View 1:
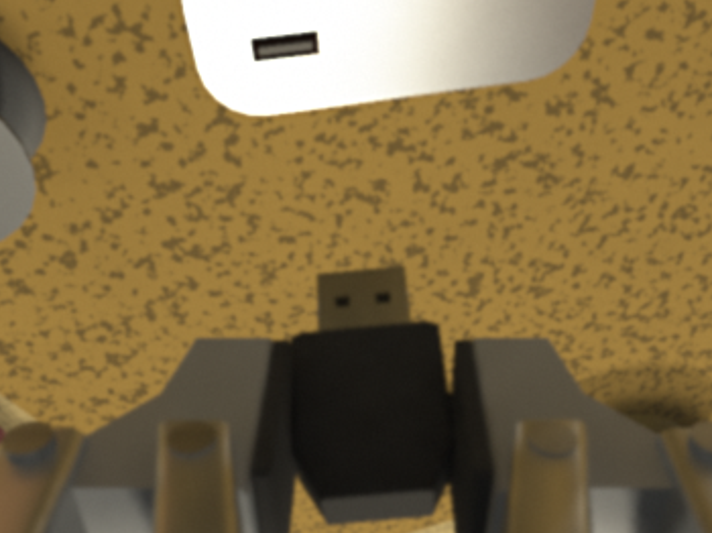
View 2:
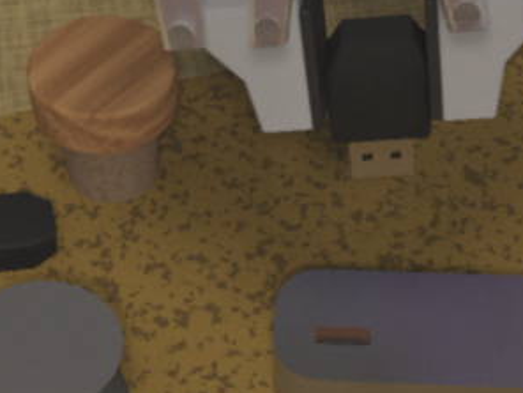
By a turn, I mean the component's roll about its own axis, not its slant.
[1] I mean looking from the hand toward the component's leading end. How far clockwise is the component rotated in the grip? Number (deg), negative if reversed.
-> -4
